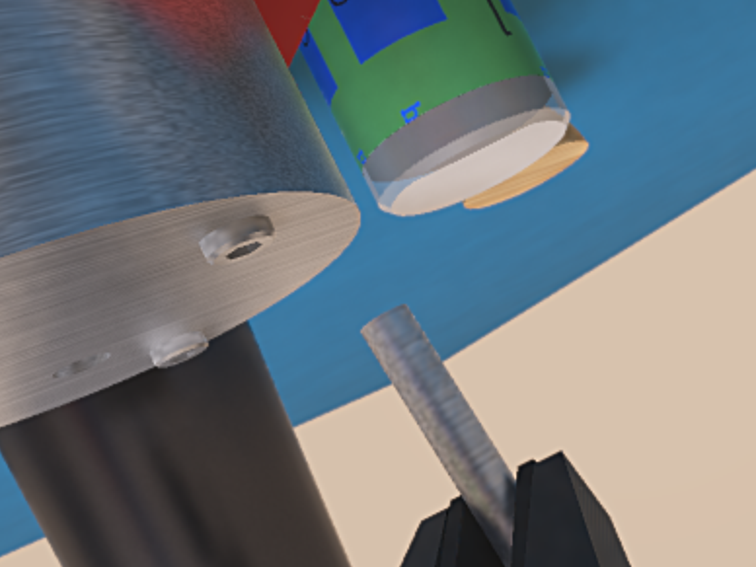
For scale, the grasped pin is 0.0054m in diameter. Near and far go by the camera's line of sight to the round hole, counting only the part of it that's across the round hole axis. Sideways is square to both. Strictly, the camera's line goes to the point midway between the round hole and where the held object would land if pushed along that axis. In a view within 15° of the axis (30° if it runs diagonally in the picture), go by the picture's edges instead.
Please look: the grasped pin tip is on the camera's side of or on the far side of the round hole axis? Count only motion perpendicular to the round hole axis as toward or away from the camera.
Camera's side

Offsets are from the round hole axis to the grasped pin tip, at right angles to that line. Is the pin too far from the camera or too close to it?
Too close to the camera, by 19.4 mm.

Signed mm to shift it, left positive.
29.0 mm

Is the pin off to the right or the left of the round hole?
It's off to the right.

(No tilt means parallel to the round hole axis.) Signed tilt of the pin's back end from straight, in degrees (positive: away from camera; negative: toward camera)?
-4°

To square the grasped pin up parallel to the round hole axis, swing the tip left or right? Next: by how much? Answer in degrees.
Right, 5°

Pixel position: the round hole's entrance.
(82, 365)

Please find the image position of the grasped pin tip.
(383, 318)

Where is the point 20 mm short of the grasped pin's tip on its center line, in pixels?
(486, 483)

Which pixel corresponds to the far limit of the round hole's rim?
(87, 369)

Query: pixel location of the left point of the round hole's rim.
(53, 377)

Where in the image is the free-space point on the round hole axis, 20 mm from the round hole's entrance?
(157, 527)

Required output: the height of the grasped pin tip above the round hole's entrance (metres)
0.0120 m

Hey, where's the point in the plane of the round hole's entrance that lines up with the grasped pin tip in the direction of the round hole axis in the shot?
(333, 216)

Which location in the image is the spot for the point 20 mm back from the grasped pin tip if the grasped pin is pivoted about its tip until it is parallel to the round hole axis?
(470, 492)

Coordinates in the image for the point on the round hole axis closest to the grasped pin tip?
(127, 461)
